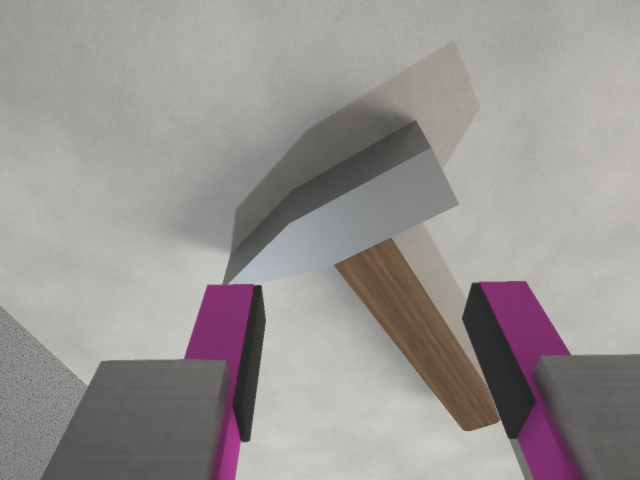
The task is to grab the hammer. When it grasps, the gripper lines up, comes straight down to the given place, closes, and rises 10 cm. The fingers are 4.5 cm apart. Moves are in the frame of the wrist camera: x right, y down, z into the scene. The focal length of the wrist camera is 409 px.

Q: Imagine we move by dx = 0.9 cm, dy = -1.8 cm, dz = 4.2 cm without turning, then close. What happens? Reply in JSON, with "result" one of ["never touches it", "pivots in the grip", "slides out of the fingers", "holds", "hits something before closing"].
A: {"result": "never touches it"}
